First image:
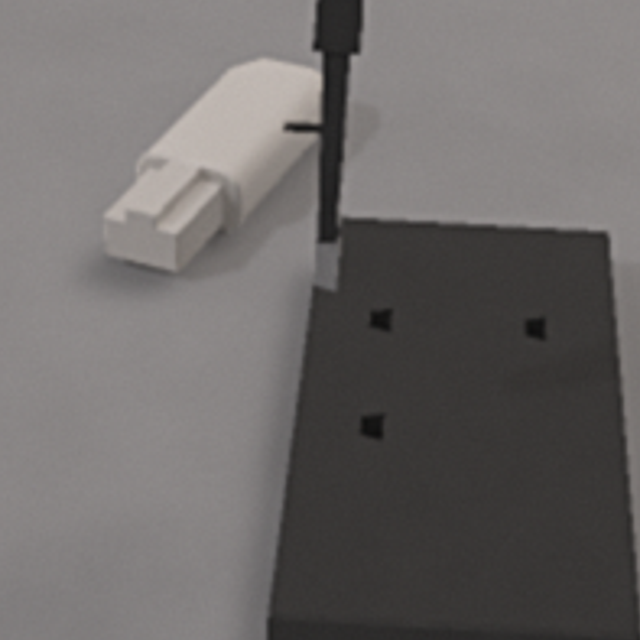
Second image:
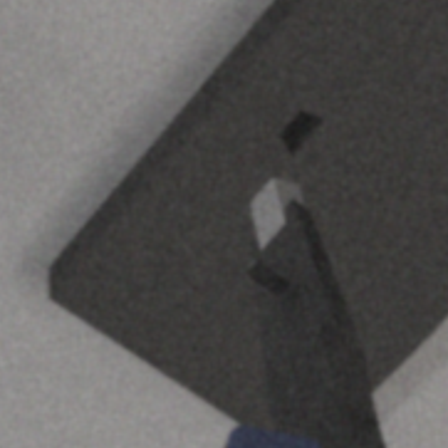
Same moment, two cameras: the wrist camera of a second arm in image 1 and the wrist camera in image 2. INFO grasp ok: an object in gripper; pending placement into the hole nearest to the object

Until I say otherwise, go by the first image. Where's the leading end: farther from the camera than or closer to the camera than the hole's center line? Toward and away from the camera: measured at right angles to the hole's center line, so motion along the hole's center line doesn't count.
closer
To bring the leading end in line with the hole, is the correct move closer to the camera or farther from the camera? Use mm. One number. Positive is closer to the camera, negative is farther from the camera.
-1.6
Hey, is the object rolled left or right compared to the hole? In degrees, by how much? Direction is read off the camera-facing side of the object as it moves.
1 degree right
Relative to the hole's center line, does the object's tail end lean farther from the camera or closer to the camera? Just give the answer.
closer
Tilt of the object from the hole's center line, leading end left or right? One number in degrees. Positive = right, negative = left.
-1
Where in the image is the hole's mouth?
[371, 426]
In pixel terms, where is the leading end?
[325, 277]
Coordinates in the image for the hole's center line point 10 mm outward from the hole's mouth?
[374, 359]
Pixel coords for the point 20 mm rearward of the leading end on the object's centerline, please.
[333, 129]
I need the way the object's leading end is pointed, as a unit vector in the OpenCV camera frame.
[-0.06, 0.83, 0.55]
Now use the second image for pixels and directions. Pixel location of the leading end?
[271, 196]
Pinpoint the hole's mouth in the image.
[299, 130]
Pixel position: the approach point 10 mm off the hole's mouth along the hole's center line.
[310, 165]
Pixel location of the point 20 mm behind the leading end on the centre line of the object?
[295, 295]
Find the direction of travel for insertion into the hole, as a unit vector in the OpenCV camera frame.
[-0.07, -0.53, 0.85]
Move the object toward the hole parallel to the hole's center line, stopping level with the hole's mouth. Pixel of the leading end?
[249, 111]
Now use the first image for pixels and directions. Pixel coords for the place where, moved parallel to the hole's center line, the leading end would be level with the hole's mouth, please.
[321, 432]
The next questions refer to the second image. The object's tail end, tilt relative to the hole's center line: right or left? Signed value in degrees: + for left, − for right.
1
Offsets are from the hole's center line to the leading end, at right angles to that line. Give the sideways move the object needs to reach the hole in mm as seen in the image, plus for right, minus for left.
+4.9 mm
